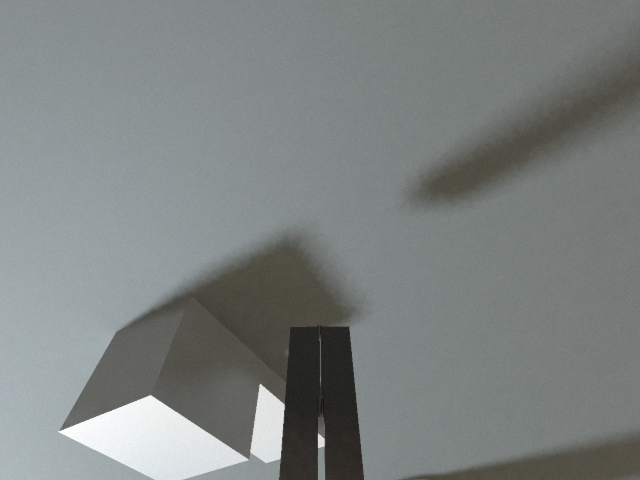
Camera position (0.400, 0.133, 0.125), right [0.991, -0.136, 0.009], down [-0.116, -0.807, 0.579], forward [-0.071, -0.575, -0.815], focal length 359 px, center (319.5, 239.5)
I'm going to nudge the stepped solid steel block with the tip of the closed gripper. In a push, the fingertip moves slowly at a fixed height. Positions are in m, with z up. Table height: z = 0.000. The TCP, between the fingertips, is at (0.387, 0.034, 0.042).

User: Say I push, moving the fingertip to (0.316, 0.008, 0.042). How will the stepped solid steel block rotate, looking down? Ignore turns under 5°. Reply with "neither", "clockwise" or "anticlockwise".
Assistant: anticlockwise

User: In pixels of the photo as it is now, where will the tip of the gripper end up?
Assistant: (154, 394)

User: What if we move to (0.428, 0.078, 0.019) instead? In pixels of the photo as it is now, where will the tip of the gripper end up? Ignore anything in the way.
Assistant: (425, 176)

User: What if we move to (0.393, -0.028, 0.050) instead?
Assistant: (351, 441)
